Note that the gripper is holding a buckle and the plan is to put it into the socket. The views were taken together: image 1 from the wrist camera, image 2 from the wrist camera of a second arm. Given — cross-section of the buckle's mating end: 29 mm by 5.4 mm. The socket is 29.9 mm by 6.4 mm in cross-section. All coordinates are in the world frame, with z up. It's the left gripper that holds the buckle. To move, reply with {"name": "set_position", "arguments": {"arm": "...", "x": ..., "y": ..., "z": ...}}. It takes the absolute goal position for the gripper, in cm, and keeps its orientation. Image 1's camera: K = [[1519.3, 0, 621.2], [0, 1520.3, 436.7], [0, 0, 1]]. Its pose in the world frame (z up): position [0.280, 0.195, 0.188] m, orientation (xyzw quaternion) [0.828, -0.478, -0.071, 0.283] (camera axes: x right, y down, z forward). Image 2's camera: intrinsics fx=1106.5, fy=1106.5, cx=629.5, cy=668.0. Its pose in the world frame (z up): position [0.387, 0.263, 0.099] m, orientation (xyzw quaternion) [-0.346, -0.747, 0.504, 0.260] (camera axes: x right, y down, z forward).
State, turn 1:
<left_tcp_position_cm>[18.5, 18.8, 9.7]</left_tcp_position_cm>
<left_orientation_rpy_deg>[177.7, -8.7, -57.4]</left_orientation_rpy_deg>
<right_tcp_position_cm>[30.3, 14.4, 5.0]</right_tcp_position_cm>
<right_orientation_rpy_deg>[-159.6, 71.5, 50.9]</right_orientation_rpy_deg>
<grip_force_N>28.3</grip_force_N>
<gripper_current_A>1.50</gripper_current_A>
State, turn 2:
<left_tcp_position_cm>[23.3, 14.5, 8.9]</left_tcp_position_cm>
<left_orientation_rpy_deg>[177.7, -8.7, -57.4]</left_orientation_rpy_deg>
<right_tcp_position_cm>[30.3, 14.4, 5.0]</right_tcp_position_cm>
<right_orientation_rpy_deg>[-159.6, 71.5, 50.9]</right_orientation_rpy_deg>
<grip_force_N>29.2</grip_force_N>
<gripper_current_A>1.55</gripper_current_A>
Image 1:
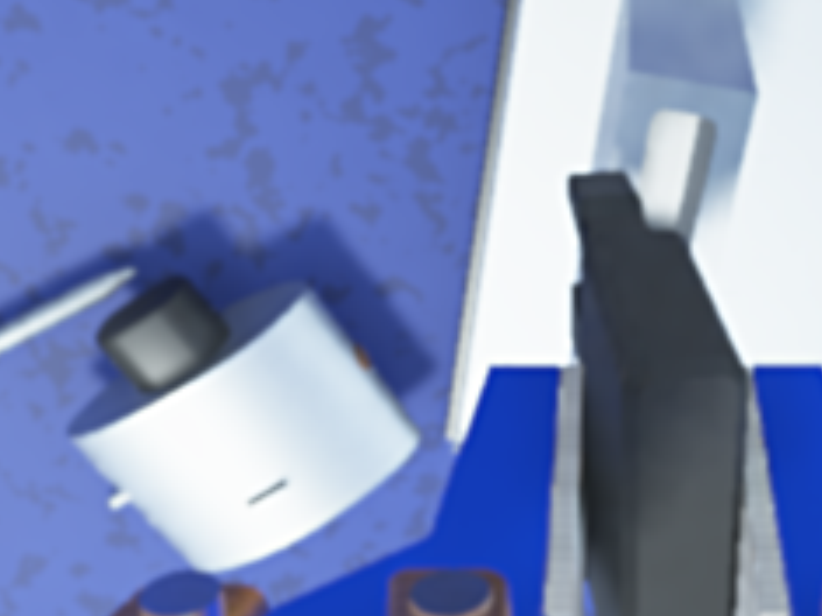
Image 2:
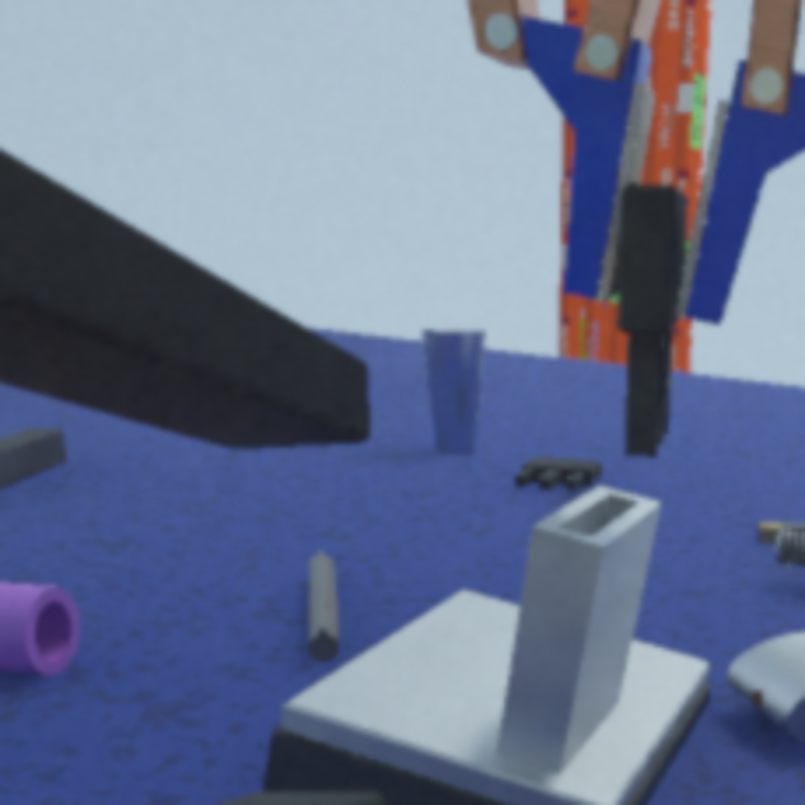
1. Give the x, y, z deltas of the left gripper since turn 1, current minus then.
[4.8, -4.3, -0.8]
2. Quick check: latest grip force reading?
29.2 N
